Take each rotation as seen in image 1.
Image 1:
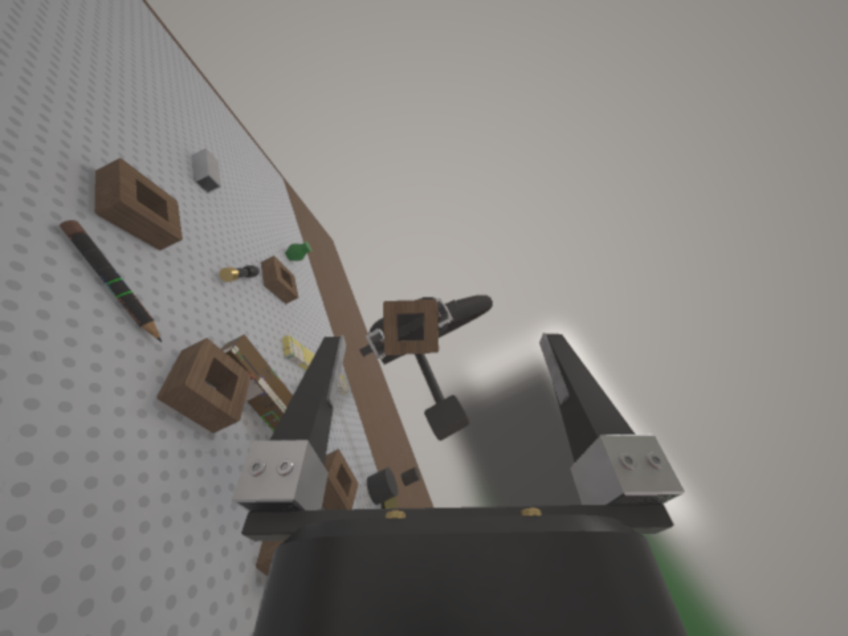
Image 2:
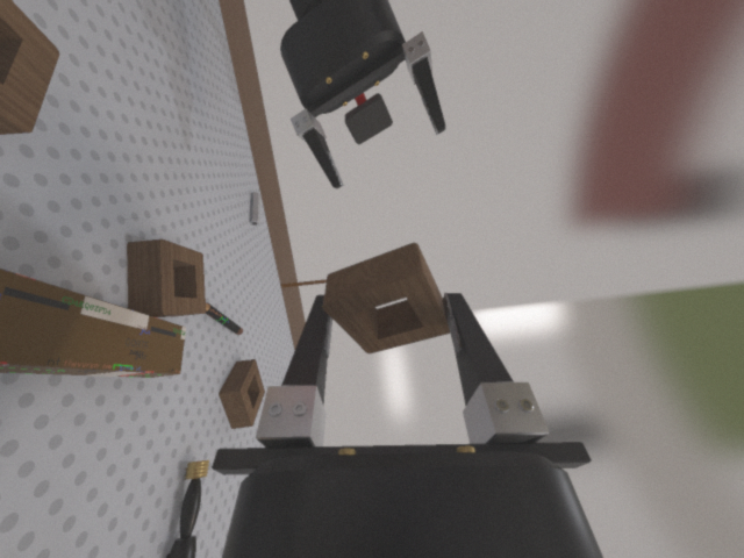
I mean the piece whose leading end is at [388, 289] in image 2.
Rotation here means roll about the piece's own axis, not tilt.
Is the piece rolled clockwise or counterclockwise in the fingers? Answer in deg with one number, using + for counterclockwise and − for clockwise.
-25

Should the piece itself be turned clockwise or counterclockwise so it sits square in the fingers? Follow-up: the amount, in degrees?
Counterclockwise, 25°
